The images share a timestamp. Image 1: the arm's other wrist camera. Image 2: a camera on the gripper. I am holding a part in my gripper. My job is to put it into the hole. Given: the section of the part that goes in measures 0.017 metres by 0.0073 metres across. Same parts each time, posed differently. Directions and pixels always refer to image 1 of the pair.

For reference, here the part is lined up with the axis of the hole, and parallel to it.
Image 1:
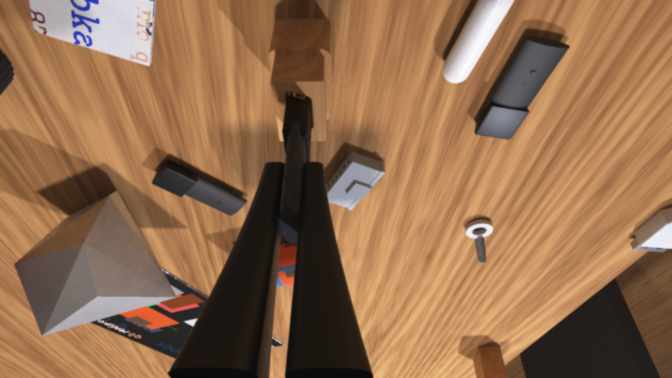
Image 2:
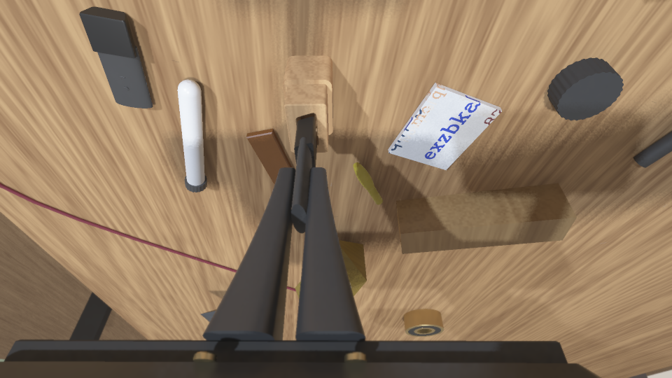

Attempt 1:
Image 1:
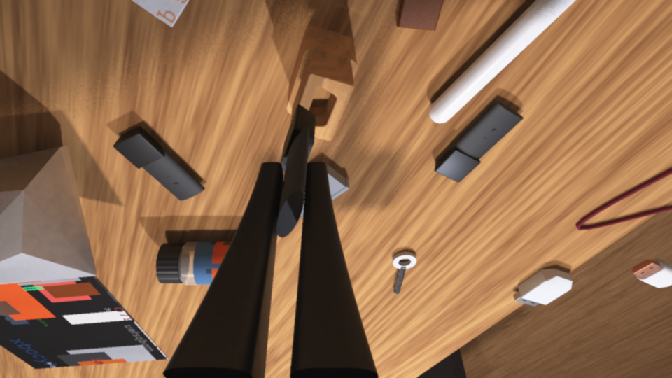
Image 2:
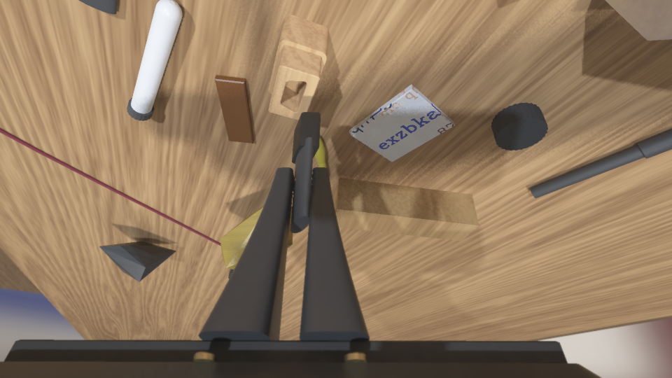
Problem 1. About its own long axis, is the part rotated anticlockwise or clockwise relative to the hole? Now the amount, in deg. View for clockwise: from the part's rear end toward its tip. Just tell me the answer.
1 degree clockwise
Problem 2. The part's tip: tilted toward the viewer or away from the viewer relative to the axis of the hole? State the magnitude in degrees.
6 degrees away
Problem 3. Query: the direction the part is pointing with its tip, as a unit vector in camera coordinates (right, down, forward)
[0.00, -0.62, 0.78]
